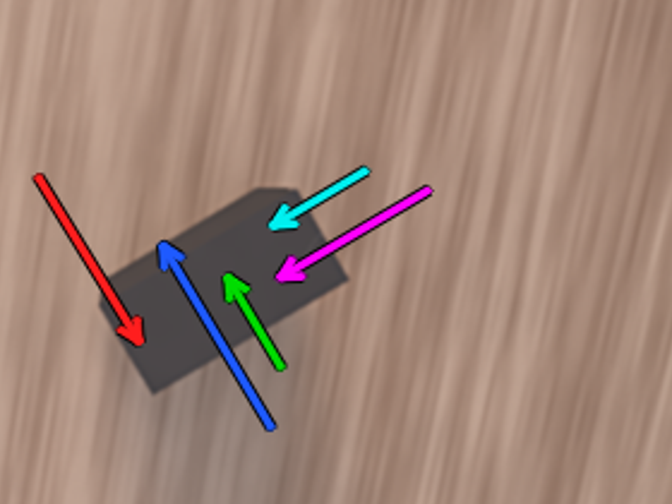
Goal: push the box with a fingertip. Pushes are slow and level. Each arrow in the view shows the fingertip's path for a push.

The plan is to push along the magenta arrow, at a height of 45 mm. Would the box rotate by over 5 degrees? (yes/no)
yes

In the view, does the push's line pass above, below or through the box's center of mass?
Below it

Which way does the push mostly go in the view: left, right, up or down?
left

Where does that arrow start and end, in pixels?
From [427, 190] to [280, 277]
